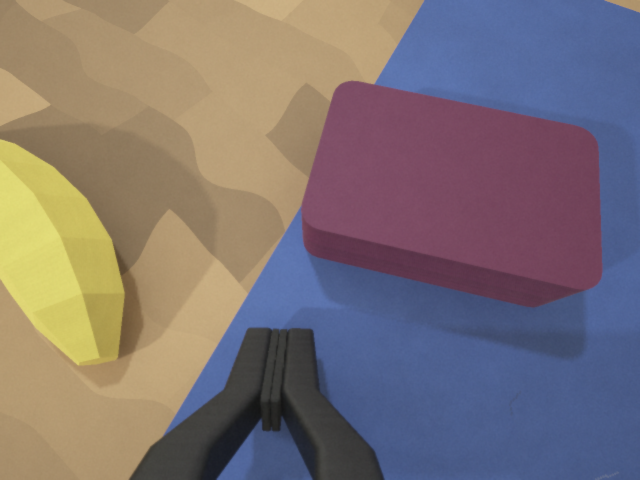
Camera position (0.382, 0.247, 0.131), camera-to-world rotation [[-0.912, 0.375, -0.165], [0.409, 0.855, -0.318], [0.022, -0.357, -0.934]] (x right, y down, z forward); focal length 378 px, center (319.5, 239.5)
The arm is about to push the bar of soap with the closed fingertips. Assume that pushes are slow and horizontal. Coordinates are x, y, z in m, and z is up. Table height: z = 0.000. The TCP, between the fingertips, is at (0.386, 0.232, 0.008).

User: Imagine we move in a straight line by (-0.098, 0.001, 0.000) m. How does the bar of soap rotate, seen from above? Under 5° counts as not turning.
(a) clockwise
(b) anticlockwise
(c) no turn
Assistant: b

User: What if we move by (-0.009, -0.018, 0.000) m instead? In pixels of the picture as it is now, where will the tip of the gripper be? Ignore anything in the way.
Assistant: (283, 279)
